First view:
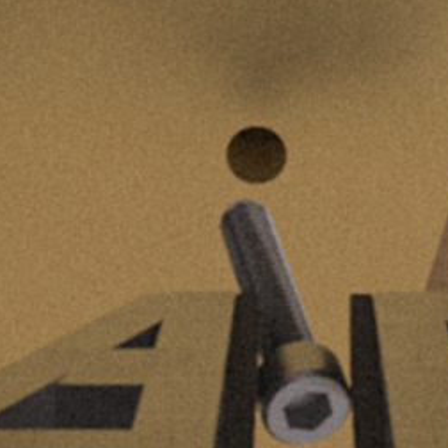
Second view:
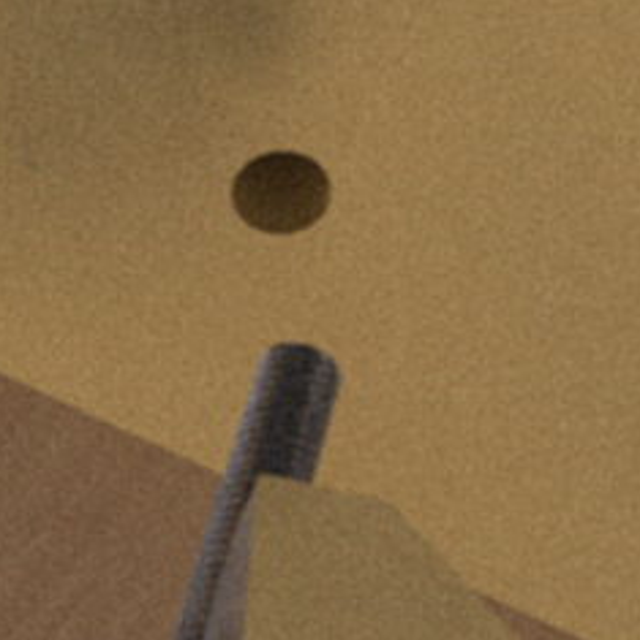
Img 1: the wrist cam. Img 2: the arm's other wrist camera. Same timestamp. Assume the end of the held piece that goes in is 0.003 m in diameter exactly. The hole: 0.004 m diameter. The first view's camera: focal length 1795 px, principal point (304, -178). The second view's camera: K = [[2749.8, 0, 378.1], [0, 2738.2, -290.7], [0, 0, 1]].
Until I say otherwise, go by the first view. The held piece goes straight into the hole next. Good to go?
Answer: Not yet. Swing the held piece's rear end 14 degrees to the left and 11 degrees nearer to the camera, pivoting on its tip. Then push it straight in.
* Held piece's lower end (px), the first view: (244, 220)
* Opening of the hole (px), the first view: (256, 155)
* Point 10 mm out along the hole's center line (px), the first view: (251, 215)
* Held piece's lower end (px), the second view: (302, 368)
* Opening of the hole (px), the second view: (281, 193)
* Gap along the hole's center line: 11.3 mm
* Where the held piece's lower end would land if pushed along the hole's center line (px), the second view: (291, 185)
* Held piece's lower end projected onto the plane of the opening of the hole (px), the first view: (249, 150)
